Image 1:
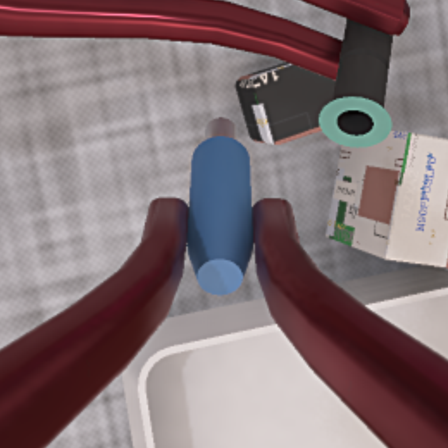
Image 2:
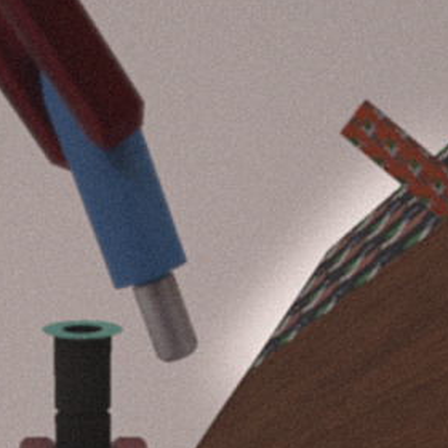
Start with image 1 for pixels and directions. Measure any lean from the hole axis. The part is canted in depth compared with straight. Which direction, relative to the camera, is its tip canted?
Away from the camera

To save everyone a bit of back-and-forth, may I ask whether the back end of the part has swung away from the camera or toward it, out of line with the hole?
Toward

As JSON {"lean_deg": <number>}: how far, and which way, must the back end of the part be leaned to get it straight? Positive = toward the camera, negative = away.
{"lean_deg": -19.3}

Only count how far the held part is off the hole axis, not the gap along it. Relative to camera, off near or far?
Far

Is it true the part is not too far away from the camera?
No

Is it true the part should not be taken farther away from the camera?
Yes

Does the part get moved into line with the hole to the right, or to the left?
right

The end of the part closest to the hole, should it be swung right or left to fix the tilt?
It should be swung right.
